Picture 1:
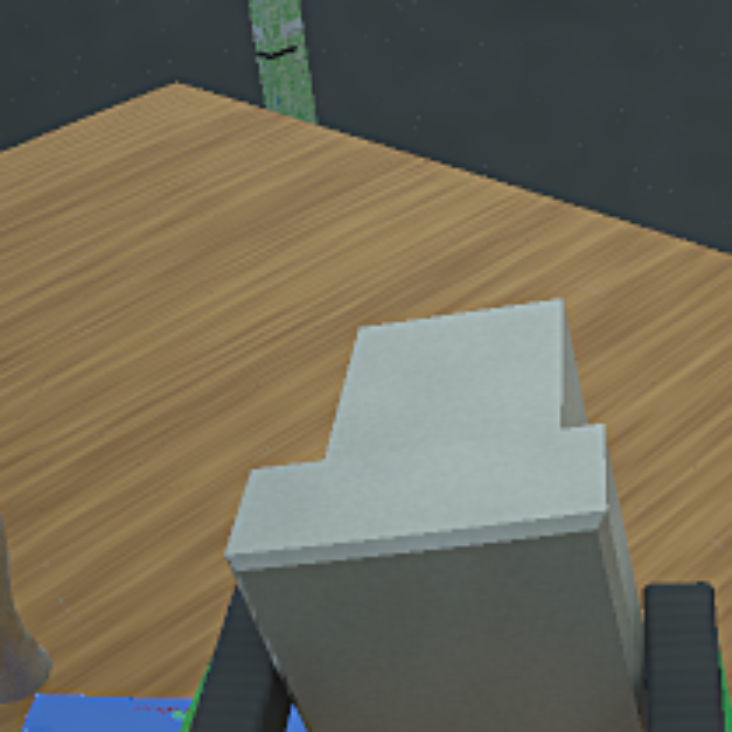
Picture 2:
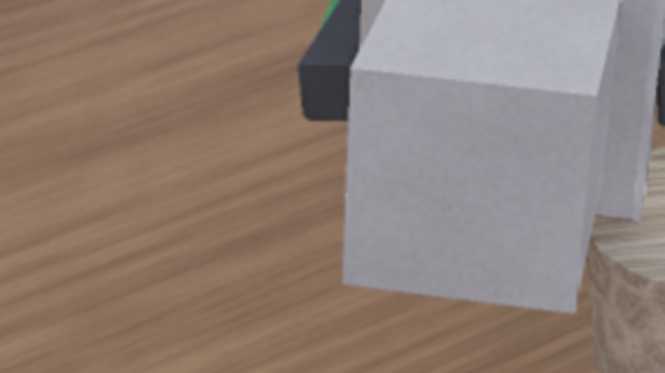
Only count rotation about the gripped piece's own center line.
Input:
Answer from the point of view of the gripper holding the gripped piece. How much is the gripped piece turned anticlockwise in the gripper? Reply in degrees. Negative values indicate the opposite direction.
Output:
+7
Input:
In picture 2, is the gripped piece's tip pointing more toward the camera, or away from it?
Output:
toward
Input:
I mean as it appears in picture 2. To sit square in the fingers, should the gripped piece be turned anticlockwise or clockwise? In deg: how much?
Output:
7 degrees anticlockwise
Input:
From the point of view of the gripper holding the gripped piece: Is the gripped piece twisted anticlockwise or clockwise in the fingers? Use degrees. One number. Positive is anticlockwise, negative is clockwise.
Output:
+7
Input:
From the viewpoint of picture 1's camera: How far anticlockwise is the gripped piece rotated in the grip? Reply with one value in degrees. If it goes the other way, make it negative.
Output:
+7
